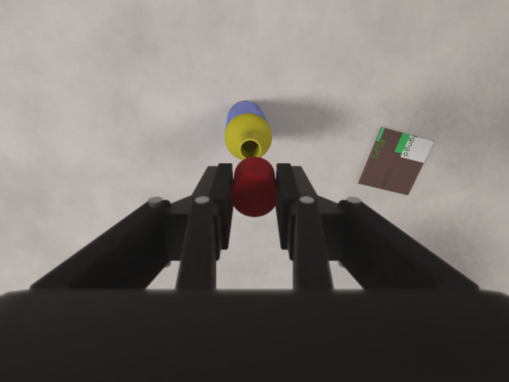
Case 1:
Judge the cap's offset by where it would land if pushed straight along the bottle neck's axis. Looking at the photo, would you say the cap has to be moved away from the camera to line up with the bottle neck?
Yes
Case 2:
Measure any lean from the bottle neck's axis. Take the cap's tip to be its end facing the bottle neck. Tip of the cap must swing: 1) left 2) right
1
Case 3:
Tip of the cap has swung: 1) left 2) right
2
